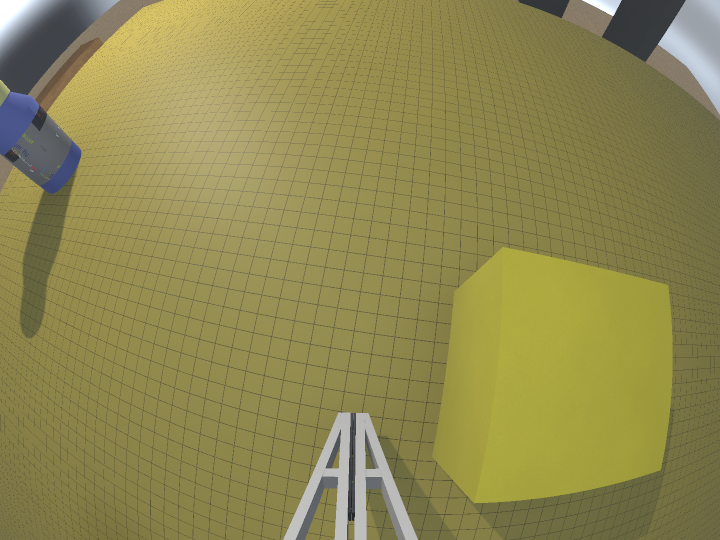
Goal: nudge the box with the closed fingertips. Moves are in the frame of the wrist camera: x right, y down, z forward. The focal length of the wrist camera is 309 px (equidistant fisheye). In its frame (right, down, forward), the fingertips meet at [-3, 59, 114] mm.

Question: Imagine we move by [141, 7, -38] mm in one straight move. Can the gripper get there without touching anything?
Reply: No
